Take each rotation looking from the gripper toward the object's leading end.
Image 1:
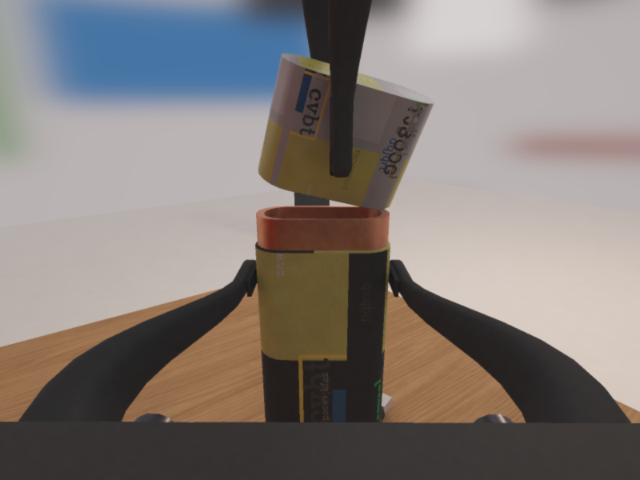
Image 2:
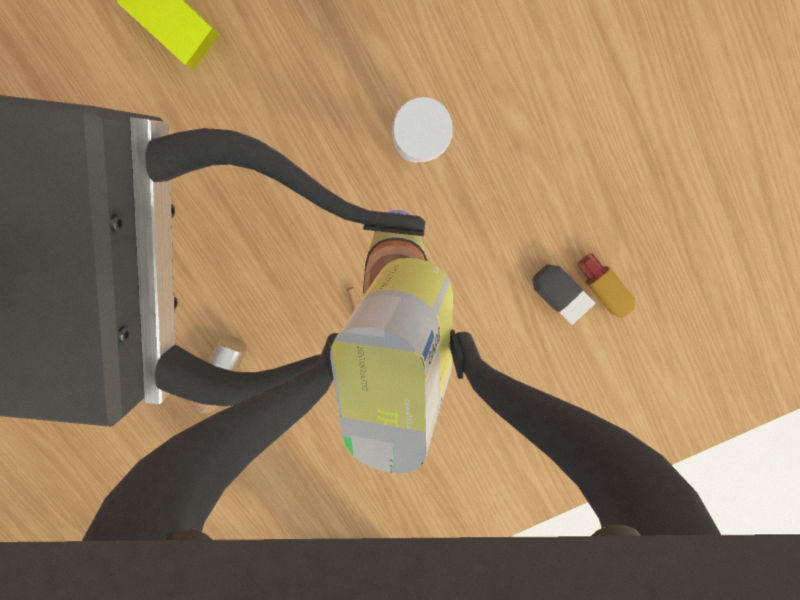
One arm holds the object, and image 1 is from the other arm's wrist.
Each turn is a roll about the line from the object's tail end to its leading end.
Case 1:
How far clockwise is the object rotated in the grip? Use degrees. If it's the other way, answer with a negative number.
-2
